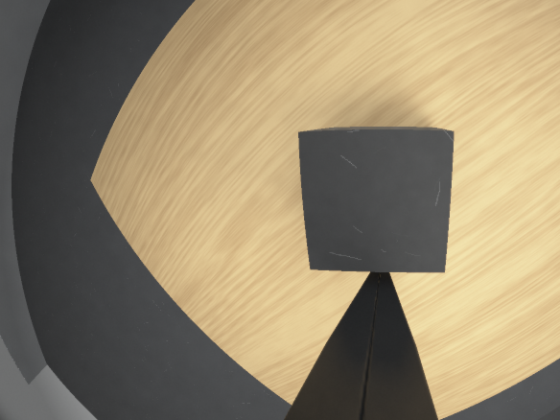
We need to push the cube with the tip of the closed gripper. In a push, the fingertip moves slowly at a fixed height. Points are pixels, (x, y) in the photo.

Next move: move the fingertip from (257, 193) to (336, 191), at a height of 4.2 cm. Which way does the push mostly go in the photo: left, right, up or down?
right

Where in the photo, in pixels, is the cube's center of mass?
(380, 188)

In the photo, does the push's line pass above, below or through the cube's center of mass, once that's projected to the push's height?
Through it

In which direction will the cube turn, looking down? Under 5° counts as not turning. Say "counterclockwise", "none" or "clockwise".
none
